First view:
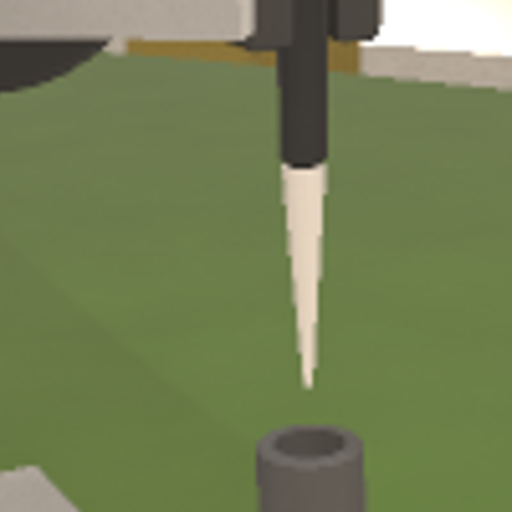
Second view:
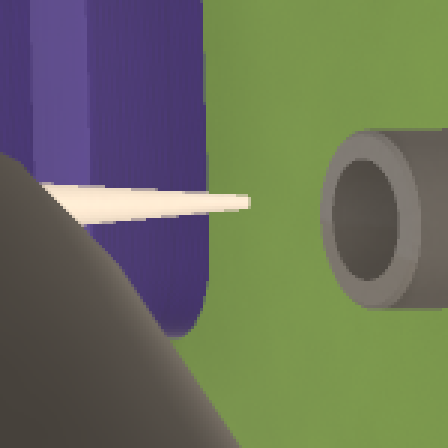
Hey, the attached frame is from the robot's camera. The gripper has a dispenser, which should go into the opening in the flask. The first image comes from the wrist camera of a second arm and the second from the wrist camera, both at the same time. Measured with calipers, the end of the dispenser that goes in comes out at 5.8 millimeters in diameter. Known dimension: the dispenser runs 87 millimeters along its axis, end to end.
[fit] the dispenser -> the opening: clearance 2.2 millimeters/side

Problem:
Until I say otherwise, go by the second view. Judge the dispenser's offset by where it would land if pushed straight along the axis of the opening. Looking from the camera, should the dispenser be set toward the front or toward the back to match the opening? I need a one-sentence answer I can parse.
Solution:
It should be set toward the front.
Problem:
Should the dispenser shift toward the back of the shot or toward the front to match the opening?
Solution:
Toward the front
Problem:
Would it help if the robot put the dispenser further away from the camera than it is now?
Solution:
No
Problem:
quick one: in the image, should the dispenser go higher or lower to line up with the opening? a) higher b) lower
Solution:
b
